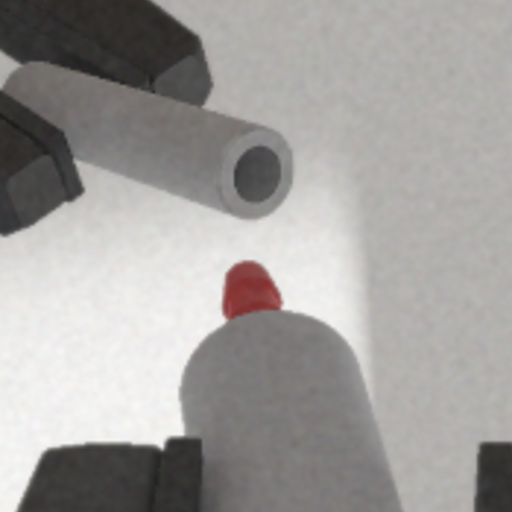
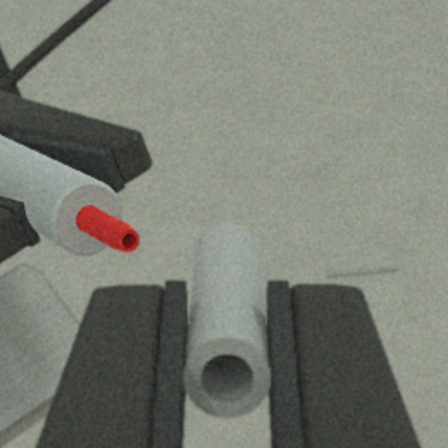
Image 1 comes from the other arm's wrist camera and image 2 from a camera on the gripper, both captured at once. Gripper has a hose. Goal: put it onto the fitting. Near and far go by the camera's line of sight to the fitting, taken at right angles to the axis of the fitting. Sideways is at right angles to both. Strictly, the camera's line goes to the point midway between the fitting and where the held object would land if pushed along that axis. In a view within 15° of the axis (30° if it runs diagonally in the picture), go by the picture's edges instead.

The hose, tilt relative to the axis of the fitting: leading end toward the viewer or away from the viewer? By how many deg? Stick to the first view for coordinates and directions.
Toward, 5.1°

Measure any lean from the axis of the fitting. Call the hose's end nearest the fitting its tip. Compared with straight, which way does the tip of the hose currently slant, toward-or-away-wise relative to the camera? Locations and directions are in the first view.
Toward the camera

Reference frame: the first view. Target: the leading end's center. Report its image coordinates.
[257, 174]

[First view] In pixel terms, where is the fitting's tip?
[247, 281]

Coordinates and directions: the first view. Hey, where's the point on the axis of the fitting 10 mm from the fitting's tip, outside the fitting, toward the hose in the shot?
[233, 218]

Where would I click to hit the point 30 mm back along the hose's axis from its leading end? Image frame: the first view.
[79, 116]

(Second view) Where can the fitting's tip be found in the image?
[129, 241]

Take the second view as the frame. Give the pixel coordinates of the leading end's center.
[226, 252]

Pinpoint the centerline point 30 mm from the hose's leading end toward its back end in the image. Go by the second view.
[226, 342]

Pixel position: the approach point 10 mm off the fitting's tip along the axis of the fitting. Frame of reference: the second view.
[161, 258]

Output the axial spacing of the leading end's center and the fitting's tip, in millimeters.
24.0 mm

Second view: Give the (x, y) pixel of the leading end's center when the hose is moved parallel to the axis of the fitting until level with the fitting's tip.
[141, 211]

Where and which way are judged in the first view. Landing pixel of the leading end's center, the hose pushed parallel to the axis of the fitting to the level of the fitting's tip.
[293, 316]

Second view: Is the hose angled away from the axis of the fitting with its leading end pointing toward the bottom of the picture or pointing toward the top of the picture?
Up

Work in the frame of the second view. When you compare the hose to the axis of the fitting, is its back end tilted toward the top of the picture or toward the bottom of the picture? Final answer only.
Down
